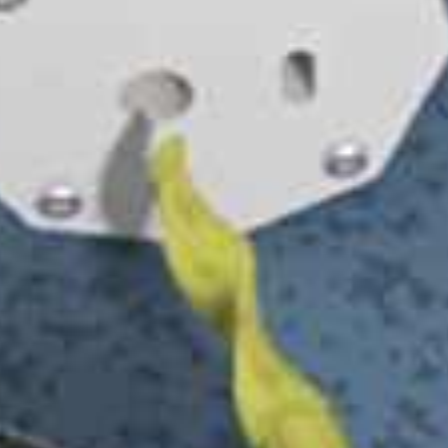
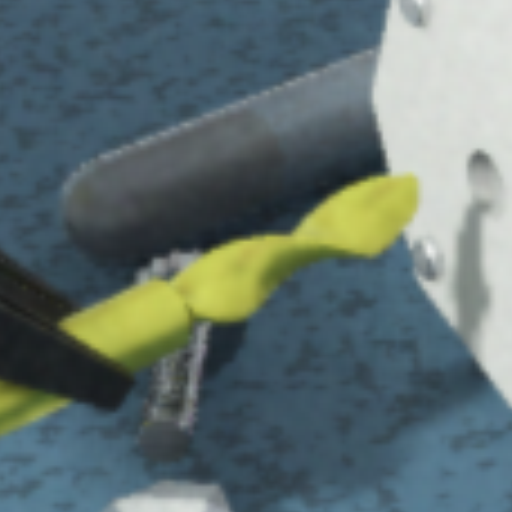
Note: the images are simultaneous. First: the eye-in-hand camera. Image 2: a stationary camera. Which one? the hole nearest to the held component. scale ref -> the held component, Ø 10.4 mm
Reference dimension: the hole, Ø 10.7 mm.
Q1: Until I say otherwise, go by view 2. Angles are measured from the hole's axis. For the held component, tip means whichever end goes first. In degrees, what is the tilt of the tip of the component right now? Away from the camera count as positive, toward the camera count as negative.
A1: +11°

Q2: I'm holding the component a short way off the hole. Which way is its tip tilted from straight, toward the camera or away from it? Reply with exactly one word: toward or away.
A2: away

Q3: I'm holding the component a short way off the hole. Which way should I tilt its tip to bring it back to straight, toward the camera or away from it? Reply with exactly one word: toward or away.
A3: toward

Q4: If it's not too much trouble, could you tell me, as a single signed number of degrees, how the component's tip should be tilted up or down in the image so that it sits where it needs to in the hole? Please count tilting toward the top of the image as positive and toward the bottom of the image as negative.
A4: -7°

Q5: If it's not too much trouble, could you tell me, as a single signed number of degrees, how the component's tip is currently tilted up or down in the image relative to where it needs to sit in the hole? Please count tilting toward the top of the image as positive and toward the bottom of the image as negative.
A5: +7°

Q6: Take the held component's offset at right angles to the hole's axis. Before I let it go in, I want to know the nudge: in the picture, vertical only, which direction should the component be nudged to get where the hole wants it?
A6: Down

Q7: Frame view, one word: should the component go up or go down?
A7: down

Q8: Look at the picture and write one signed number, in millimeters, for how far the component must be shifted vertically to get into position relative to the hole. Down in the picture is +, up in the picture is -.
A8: +1.3 mm
